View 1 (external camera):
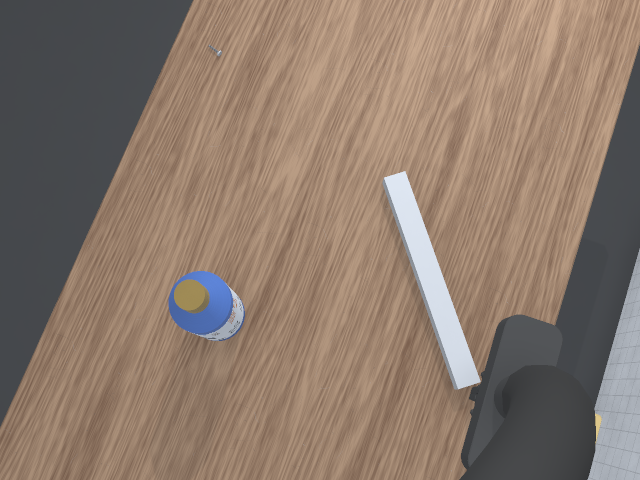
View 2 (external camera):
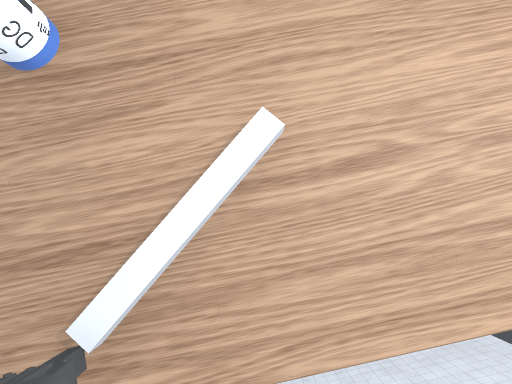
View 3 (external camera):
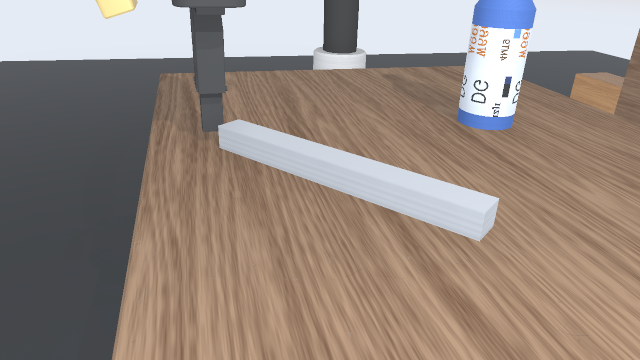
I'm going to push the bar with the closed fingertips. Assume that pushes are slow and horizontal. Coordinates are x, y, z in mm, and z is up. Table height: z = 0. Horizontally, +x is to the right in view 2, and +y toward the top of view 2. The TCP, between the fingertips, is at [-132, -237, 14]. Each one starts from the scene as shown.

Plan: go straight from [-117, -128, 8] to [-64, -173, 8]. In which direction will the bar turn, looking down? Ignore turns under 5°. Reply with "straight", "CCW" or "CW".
CCW

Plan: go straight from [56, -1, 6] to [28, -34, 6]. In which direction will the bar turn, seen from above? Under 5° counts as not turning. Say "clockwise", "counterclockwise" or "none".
none

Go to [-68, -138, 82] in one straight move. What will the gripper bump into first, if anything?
The bar
